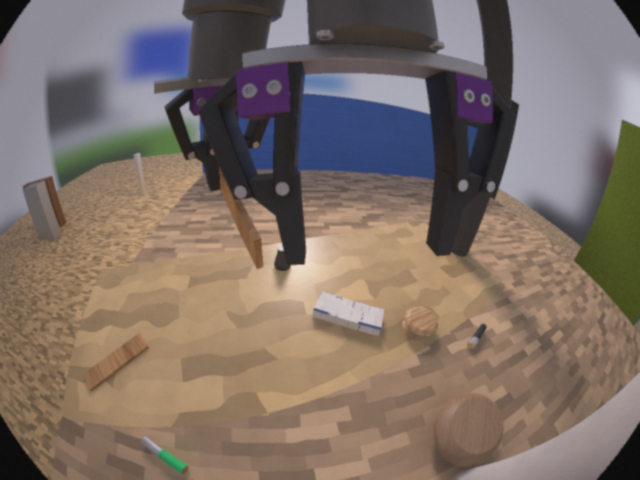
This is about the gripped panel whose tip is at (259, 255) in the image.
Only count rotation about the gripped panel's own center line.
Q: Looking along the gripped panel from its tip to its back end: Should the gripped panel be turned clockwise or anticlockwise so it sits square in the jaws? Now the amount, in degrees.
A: 5° clockwise

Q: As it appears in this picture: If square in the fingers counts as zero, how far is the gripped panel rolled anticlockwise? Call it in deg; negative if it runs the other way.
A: 5

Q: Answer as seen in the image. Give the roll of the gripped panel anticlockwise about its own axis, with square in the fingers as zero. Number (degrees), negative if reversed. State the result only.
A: 5
